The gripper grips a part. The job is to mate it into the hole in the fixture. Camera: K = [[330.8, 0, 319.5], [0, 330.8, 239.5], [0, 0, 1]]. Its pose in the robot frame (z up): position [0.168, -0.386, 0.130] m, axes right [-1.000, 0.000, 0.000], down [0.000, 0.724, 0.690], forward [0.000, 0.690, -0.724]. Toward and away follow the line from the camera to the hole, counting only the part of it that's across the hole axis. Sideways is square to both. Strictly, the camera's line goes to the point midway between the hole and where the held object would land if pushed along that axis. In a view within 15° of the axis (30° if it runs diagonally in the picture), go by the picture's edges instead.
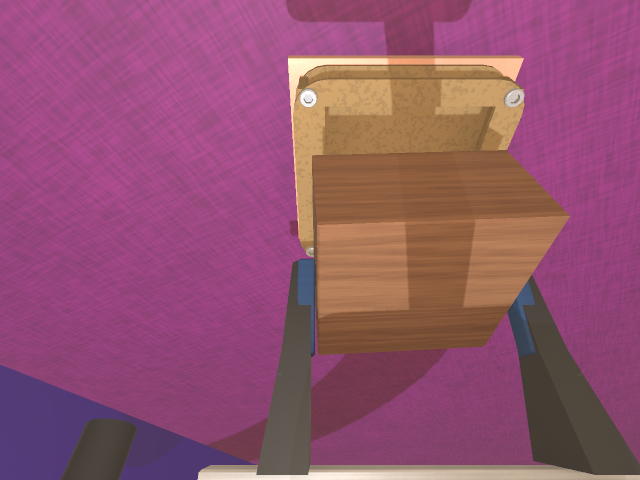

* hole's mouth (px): (396, 179)
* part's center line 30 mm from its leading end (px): (418, 296)
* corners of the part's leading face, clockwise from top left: (311, 154), (505, 149), (452, 276), (314, 282)
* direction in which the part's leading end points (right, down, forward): [-0.05, -0.68, 0.73]
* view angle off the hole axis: 35°
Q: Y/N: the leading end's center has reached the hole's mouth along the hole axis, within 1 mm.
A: no
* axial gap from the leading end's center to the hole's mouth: 24.8 mm
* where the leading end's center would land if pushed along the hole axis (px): (384, 185)
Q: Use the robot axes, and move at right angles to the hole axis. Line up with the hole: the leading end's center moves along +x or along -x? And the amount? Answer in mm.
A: -x, 4.4 mm
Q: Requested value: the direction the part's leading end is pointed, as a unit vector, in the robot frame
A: [0.05, 0.01, -1.00]
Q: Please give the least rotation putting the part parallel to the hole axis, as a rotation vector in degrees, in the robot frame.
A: [-1, 3, 0]
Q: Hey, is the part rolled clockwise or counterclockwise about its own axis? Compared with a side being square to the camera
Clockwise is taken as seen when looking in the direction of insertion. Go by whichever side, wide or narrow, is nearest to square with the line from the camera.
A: clockwise
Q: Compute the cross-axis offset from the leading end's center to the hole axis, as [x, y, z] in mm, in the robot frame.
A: [-4.4, -3.0, 0.0]
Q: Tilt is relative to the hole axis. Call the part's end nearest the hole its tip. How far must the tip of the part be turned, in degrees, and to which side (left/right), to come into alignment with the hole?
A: 3 degrees, right
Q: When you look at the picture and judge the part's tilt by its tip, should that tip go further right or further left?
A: The tip should go further right.
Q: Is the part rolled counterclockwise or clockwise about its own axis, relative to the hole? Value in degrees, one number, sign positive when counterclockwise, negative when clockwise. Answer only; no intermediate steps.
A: 0
